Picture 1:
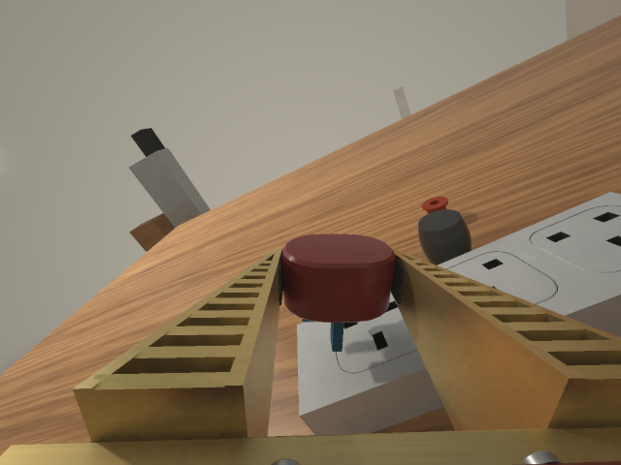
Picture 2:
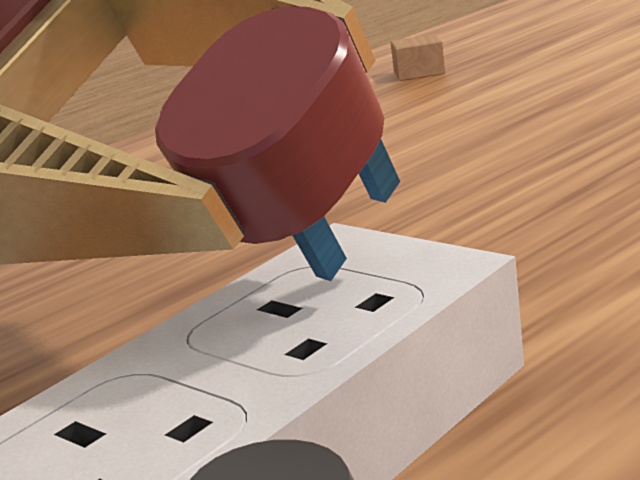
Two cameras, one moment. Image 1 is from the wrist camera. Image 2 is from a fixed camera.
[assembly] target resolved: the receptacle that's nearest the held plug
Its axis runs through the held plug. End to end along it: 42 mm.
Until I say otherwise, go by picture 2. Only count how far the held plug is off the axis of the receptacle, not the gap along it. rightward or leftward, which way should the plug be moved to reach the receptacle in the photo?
leftward
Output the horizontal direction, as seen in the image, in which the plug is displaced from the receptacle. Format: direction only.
right
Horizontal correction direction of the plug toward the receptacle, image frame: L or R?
L
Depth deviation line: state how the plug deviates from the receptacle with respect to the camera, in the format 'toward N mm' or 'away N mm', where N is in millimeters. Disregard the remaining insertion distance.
away 17.0 mm
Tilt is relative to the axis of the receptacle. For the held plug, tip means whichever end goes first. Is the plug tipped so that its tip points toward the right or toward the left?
Its tip points toward the right.
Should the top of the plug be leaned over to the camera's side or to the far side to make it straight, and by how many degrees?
To the far side, 23 degrees.
